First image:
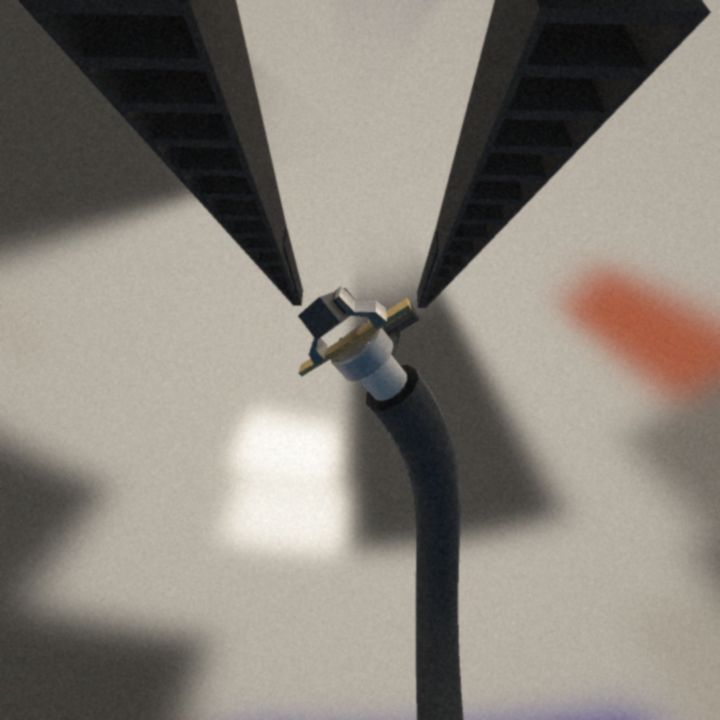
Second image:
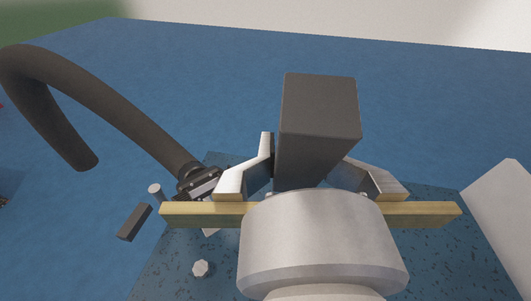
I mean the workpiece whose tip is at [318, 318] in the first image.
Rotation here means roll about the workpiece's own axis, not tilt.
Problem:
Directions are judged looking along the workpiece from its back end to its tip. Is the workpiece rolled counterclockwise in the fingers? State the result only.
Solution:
No
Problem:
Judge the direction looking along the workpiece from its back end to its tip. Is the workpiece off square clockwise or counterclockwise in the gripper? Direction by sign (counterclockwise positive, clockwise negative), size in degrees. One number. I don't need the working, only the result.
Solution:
-6
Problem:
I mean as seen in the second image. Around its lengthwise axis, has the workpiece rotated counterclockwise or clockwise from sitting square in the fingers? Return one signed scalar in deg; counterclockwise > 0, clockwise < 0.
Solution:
-6
